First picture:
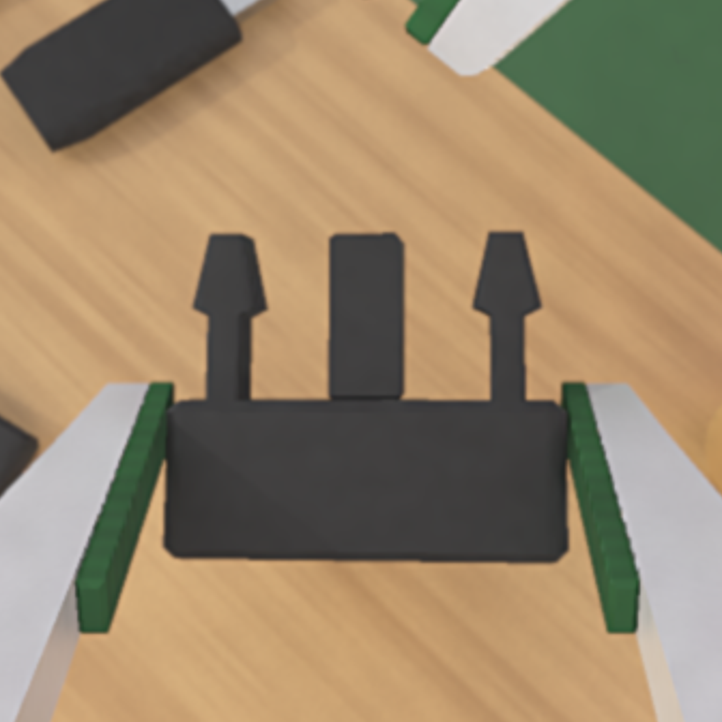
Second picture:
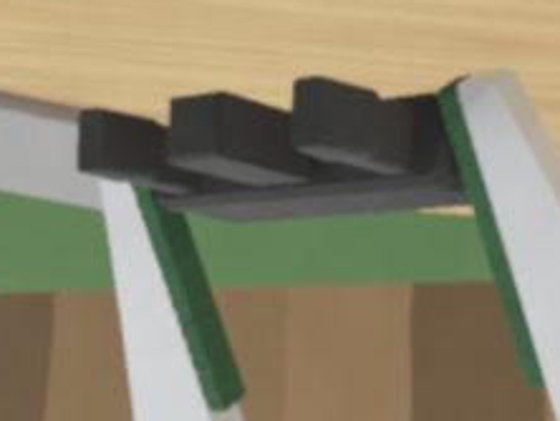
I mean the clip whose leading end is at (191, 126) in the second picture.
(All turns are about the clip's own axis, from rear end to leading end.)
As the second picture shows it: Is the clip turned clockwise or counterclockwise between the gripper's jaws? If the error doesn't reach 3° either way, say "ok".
clockwise
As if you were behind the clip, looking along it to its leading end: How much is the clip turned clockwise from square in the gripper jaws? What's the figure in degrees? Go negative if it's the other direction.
-5
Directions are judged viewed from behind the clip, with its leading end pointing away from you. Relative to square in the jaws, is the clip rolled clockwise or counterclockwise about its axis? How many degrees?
counterclockwise, 5°
